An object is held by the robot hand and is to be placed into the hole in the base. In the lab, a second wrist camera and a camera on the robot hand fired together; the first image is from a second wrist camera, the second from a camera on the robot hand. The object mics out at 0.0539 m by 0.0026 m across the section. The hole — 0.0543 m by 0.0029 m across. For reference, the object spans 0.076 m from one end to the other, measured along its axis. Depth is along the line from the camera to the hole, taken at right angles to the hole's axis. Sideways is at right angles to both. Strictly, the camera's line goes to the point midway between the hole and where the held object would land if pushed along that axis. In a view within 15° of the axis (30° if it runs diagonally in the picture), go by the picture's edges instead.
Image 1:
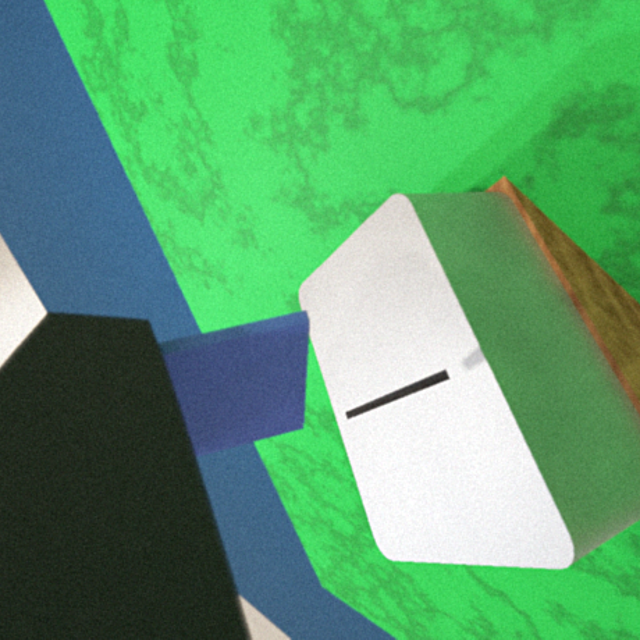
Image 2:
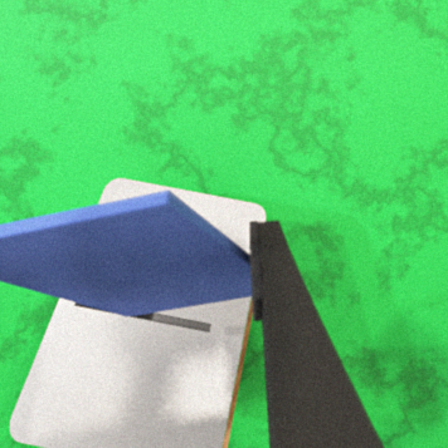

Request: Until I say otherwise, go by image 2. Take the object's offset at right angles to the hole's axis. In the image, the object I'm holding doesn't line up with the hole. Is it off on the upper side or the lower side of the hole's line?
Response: upper
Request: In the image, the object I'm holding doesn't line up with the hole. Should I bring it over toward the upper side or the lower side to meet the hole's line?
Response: lower
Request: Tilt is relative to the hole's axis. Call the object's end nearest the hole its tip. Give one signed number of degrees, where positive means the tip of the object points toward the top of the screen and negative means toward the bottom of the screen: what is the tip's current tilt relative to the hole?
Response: -6
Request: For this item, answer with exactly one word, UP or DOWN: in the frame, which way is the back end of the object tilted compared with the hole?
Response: UP
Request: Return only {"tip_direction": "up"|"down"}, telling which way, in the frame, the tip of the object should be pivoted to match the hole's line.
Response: {"tip_direction": "up"}
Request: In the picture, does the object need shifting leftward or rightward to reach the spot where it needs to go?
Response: It needs shifting leftward.
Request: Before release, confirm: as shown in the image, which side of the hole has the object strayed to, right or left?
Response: Right
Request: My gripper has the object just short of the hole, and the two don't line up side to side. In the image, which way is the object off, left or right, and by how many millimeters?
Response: Right, 27.0 mm
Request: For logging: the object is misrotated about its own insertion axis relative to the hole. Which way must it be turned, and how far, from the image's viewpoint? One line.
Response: clockwise 15 degrees
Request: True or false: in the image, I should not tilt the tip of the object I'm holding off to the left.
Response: False
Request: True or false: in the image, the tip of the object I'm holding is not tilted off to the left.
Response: True
